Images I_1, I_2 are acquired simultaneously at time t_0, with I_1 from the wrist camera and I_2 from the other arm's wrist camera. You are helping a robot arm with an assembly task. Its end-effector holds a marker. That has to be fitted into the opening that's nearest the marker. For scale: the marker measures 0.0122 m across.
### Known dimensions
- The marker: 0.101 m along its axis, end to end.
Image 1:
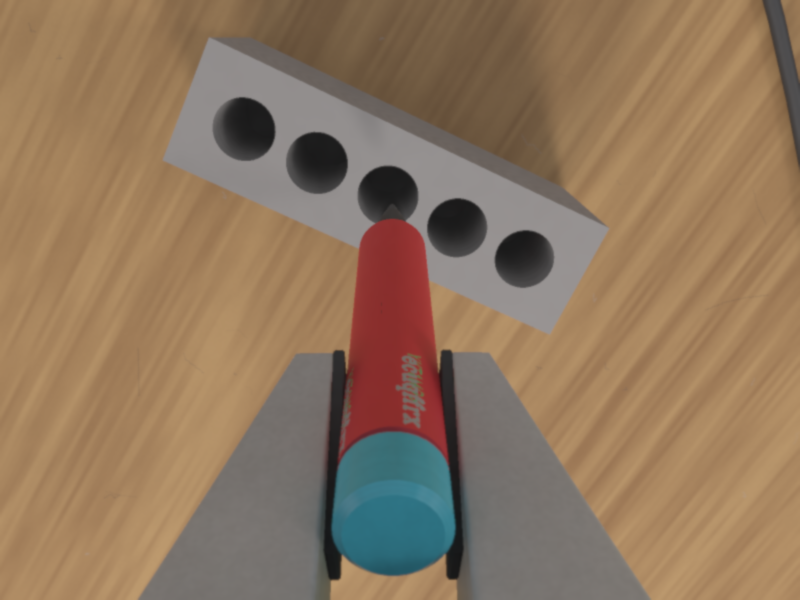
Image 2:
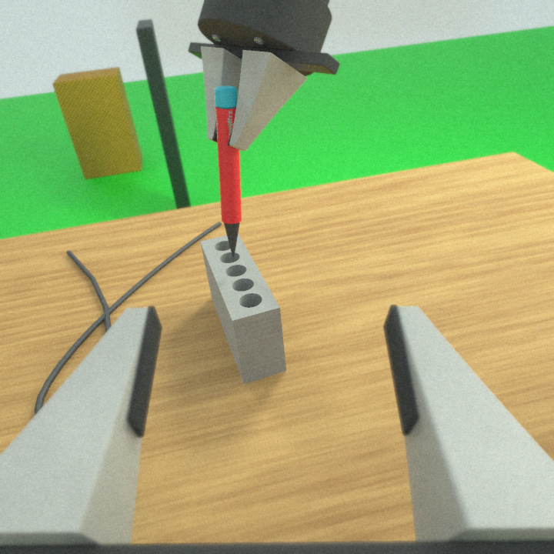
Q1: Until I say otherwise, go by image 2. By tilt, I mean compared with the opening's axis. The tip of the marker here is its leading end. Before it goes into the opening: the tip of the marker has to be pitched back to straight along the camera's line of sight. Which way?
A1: Away from the lens
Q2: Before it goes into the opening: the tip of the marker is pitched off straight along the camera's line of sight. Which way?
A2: Toward the lens
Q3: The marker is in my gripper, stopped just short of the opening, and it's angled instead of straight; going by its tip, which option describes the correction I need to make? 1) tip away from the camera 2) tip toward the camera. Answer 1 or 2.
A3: 1
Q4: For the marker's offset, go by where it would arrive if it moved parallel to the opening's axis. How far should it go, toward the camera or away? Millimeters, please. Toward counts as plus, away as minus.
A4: +1 mm
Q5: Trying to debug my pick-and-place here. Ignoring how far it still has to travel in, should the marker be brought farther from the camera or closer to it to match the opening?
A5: Closer
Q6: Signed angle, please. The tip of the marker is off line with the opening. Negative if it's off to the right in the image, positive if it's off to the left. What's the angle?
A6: 6°
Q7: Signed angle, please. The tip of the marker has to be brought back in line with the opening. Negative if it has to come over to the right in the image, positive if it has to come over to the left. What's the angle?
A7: -6°
